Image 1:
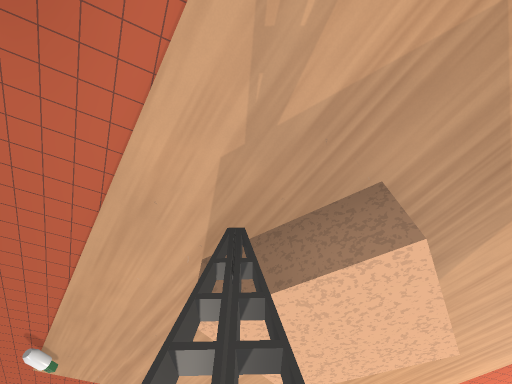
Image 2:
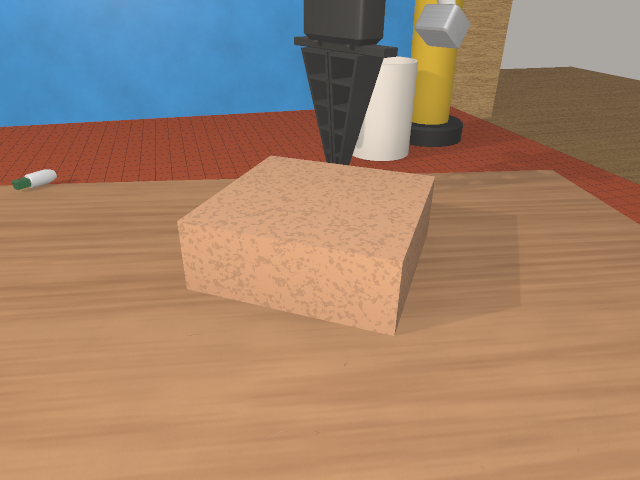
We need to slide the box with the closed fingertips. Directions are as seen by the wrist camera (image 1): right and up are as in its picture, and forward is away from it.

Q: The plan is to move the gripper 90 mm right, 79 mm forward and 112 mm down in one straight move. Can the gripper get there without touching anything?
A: No.

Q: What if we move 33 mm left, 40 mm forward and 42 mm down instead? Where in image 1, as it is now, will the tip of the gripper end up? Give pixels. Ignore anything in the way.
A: (193, 283)

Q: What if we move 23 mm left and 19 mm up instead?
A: (194, 198)
